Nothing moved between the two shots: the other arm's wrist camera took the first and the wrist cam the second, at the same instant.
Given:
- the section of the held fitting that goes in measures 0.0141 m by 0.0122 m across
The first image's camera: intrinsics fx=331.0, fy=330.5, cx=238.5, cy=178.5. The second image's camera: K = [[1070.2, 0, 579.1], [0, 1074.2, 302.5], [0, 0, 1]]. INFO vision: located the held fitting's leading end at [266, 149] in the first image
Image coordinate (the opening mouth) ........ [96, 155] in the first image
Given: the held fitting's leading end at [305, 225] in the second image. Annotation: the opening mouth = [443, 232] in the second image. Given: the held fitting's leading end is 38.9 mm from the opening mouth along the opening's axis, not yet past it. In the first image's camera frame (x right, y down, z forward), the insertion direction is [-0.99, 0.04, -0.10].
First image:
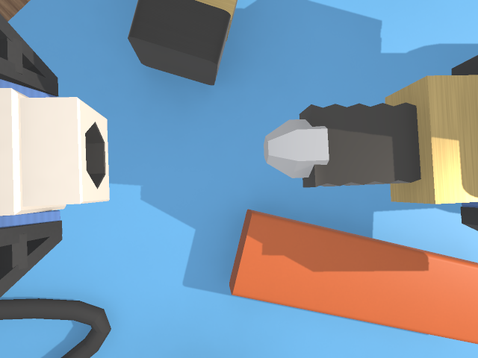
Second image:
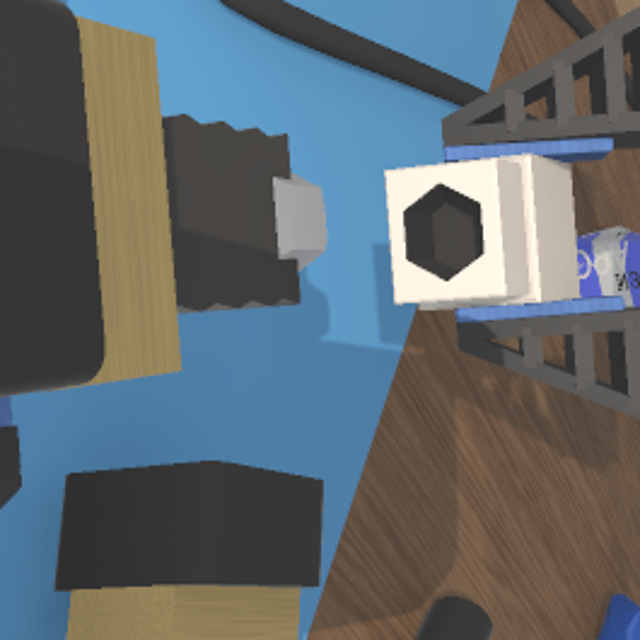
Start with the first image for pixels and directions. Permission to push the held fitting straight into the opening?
Yes. It's lined up and straight, so guide it straight in.
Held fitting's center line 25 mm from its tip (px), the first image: [366, 146]
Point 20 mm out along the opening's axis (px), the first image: [185, 152]
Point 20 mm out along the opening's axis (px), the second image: [381, 229]
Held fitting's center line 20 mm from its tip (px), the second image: [199, 219]
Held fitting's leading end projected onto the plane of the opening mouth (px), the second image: [443, 232]
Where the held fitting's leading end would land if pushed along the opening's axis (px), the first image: [96, 155]
